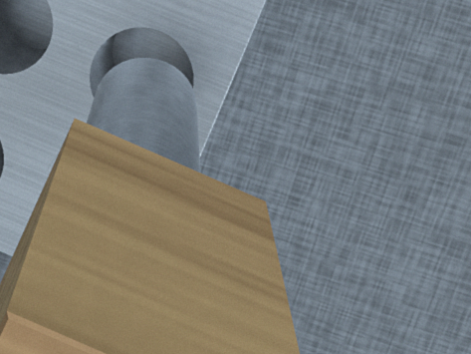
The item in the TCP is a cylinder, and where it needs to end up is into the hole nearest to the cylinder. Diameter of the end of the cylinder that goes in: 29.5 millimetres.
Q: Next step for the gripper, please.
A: Swing the cylinder's tail end 3° to the left and 8° toward the top of the picture, pivoting on its tip. Shift the cylinder 4 mm to the left. Then slide it straight in.
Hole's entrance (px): x=141, y=79
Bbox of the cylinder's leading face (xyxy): [94, 57, 196, 153]
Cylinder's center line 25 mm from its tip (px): x=140, y=141
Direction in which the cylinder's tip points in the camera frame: [0.11, -0.29, 0.95]
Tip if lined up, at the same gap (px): x=129, y=101
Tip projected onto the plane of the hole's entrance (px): x=154, y=83
